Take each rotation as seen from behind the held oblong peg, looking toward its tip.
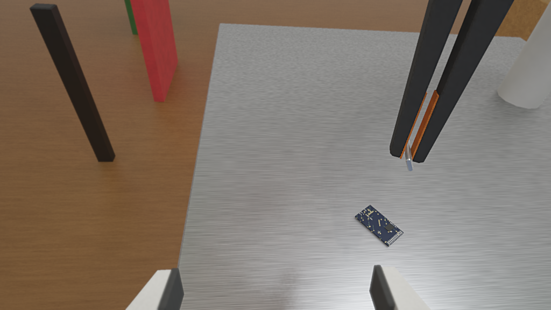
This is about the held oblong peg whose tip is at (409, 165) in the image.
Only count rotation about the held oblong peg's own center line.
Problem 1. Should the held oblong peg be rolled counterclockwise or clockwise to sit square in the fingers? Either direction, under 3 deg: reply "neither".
Counterclockwise
